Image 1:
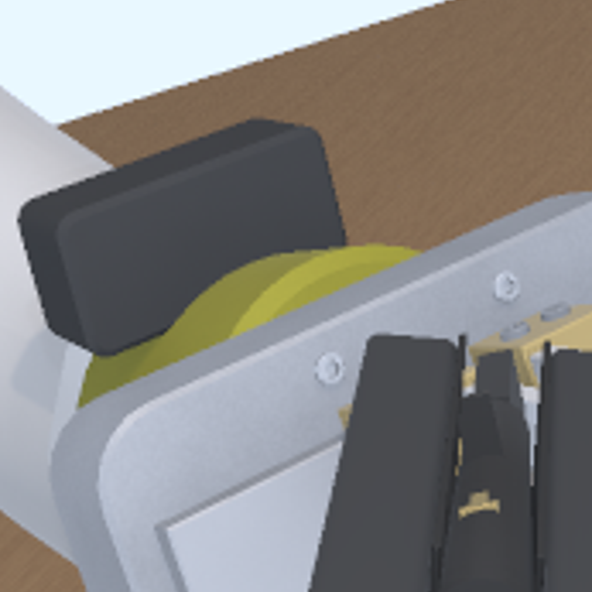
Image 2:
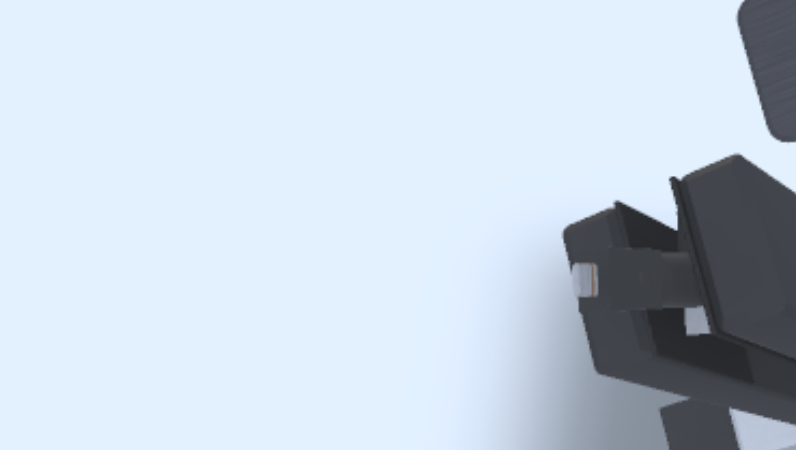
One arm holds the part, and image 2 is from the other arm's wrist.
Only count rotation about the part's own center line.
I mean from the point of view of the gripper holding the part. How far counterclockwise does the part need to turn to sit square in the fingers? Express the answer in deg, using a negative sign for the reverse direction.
-17
